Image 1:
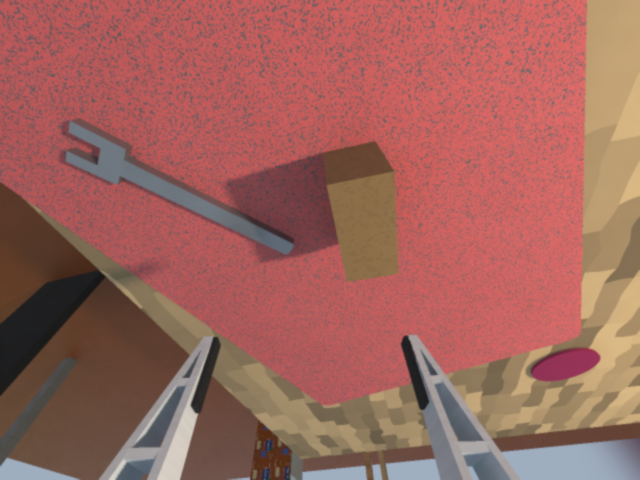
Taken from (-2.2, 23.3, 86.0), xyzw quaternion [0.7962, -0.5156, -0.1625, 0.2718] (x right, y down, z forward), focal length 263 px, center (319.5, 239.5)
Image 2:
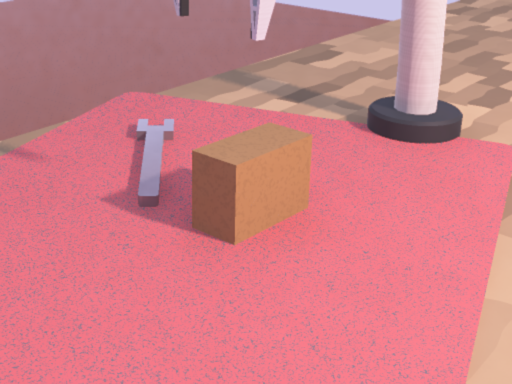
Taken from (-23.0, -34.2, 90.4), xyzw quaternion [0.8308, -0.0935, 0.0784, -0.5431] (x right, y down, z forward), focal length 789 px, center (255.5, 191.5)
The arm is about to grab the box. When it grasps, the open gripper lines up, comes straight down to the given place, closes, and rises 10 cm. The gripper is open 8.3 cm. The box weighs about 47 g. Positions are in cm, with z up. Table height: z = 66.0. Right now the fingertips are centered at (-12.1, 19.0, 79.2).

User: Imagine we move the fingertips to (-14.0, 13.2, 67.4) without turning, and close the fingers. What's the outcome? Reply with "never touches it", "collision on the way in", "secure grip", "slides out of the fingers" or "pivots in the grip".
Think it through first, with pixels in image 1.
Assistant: Open fingertips: (317, 247) and (407, 247)
Their height above the table: 1.4 cm
Way in: clear.
The fingers overlap it by 4.4 cm from their tips.
They meet a corner or a slope.
That's too steep for friction to hold.
Answer: slides out of the fingers
